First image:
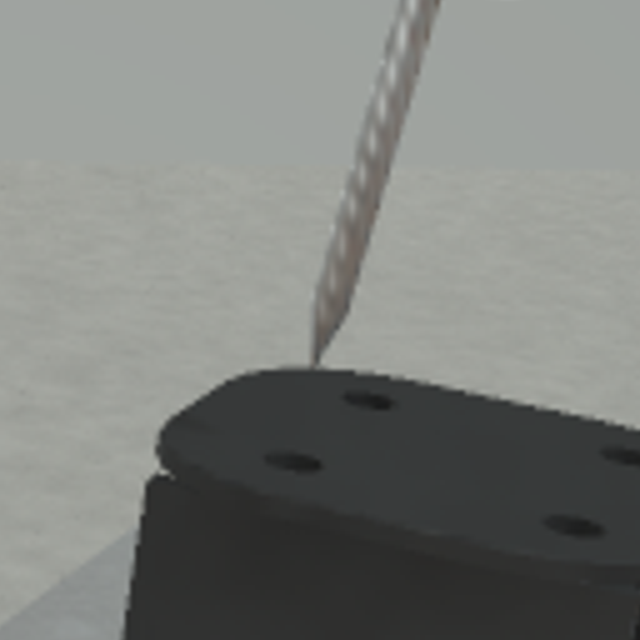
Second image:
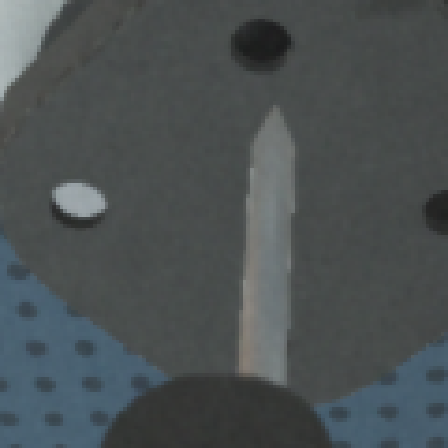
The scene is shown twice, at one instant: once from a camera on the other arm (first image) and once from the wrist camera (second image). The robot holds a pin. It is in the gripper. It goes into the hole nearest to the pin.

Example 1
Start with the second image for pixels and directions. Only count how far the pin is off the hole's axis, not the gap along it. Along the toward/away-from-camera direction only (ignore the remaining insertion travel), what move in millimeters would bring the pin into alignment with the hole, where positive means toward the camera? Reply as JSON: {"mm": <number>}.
{"mm": 1}

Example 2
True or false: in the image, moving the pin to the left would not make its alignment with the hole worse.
True

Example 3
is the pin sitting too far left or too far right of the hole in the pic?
too far right

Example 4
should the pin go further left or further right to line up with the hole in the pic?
further left

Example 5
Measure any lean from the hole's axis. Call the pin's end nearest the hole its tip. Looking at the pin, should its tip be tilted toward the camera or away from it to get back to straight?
away

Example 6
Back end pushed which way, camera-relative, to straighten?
Toward the camera.
